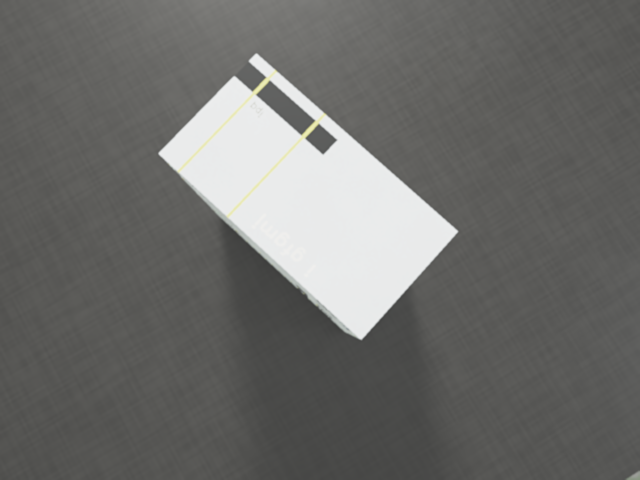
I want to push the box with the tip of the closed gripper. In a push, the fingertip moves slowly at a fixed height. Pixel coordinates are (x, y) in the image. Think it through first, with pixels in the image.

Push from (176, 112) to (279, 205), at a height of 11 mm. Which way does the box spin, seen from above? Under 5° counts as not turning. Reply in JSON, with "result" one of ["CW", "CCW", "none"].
Center of mass: (309, 221)
Looking along the push, its line passes 1 mm left of the center of mass.
That leaves almost no lever to turn it.
Answer: {"result": "none"}
